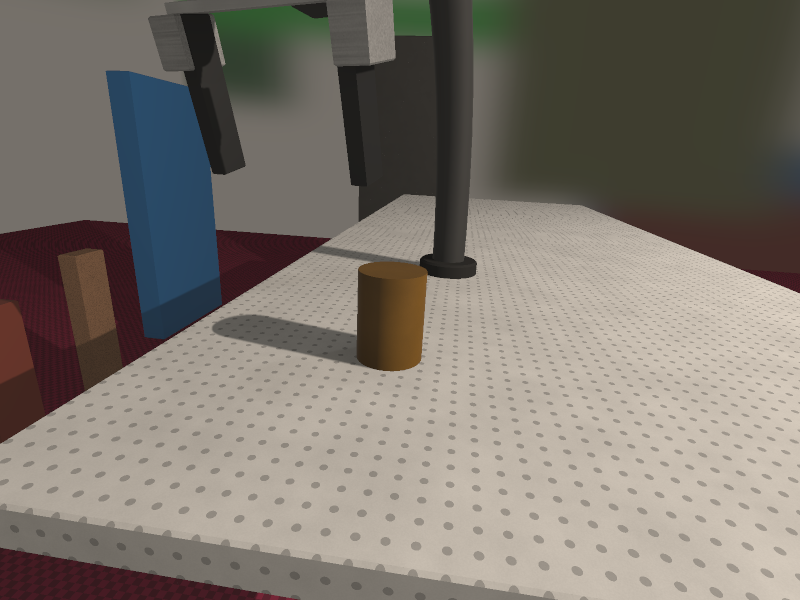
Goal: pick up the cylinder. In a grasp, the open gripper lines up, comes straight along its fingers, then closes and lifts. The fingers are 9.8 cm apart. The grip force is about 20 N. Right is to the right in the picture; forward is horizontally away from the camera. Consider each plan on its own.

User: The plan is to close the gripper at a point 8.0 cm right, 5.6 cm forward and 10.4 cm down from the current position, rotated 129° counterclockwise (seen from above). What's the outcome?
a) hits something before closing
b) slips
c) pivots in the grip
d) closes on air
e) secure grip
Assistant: e

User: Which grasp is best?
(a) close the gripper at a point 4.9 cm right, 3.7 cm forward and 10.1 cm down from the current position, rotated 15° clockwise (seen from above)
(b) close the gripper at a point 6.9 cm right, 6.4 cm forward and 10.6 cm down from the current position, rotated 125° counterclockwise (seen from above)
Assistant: (b)

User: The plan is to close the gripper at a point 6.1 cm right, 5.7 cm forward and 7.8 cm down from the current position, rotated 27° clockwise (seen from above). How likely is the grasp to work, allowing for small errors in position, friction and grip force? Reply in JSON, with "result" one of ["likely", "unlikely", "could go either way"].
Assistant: {"result": "could go either way"}

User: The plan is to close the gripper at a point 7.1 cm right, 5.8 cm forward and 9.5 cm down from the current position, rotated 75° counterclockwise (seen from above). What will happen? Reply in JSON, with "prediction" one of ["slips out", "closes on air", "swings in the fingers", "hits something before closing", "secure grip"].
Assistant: {"prediction": "secure grip"}

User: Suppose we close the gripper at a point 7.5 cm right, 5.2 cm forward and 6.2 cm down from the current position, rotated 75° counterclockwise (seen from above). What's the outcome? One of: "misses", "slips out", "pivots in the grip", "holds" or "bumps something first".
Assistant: misses

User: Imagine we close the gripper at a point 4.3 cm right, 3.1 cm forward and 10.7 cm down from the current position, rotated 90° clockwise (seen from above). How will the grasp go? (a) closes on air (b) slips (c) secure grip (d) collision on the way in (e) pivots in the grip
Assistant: d

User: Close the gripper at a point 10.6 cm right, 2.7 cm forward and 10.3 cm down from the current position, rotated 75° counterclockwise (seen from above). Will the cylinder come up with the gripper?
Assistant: No.

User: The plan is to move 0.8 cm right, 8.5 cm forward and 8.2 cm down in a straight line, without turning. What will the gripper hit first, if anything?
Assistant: The cylinder

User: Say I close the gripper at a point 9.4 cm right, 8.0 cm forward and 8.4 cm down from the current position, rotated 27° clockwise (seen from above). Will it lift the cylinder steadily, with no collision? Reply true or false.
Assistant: false

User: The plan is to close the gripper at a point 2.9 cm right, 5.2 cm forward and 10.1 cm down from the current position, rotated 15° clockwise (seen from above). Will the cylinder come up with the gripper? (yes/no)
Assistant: no

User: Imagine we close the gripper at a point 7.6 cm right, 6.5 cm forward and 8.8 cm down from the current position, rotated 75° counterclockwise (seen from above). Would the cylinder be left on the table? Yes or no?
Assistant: No

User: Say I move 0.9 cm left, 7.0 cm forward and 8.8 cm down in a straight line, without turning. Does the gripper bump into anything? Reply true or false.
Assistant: true

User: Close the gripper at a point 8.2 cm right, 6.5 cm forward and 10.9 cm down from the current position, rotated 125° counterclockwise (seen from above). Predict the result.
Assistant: It's held firmly, and lifts cleanly.

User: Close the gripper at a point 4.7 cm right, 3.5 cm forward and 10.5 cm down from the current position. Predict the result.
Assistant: It slips out as the fingers close.

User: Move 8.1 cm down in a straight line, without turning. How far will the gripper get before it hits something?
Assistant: All the way

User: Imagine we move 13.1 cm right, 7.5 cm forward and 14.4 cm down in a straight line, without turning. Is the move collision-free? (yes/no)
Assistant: no
